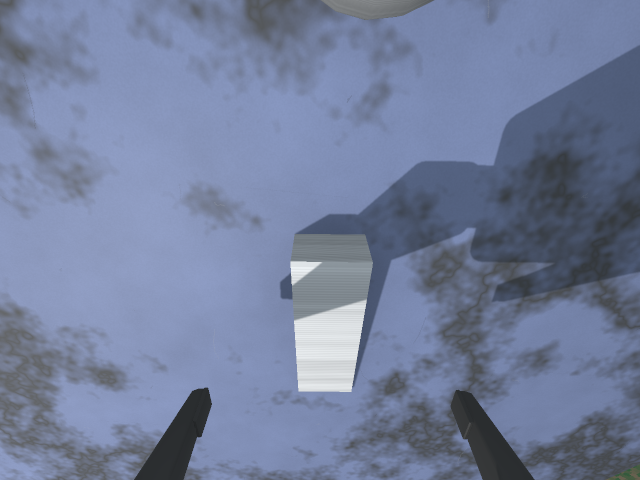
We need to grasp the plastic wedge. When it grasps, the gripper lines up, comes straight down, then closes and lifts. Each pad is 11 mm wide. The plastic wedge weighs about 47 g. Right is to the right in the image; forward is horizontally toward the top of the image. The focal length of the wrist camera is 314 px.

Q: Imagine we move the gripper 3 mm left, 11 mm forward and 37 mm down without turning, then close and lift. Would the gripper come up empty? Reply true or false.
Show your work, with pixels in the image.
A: Open fingertips: (222, 314) and (423, 316)
Their height above the table: 10 mm
Way in: clear.
The fingers overlap it by 8 mm from their tips.
Width at the pads: 32 mm
Once gripped, the pads press on it head-on.
Weight: about 47 g
Center of mass: (328, 312), 1 mm horizontally from the middle of where it's gripped
The pads can hold that.
Answer: false

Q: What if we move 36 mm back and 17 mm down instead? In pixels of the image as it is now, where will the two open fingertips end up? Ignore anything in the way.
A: (231, 410) and (426, 412)
